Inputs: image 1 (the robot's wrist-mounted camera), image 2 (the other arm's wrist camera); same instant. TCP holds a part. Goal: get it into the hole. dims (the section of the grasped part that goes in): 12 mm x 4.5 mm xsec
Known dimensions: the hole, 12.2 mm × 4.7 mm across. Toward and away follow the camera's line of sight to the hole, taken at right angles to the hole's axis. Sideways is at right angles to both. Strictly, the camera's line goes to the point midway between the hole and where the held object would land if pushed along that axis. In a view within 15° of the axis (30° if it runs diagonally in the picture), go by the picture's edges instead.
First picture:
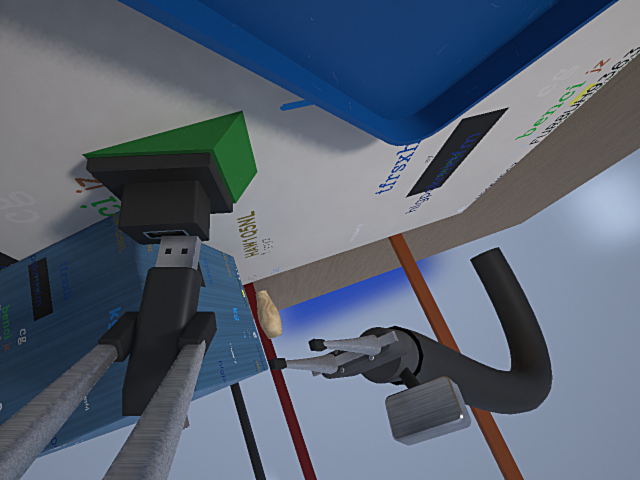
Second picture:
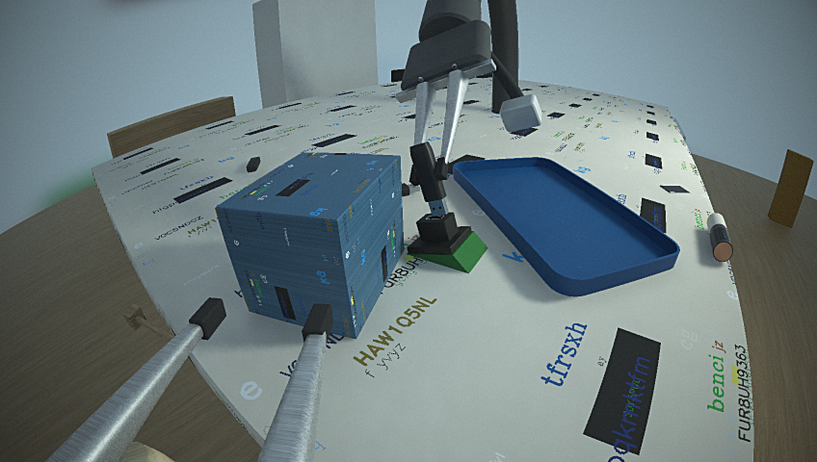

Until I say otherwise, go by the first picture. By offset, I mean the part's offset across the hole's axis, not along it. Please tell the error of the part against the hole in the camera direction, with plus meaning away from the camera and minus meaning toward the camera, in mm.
-2.1 mm
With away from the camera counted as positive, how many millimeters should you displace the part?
2.1 mm
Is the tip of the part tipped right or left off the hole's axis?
Right
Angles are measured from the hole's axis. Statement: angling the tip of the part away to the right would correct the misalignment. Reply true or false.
false
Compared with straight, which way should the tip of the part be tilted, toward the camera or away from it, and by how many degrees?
Toward the camera, 1.7°
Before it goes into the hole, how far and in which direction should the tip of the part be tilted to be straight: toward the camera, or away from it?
1.7° toward the camera
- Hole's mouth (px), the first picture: (166, 234)
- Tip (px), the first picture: (181, 238)
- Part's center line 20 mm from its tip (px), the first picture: (171, 296)
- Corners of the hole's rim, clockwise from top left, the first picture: (145, 232), (182, 230), (187, 235), (151, 237)
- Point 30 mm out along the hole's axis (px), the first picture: (159, 324)
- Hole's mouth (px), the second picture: (434, 217)
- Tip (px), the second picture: (440, 214)
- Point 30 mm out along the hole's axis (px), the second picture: (424, 178)
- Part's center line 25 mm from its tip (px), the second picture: (430, 182)
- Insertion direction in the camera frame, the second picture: [0.27, 0.90, 0.34]
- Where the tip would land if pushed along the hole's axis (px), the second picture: (441, 216)
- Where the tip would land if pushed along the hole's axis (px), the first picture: (182, 233)
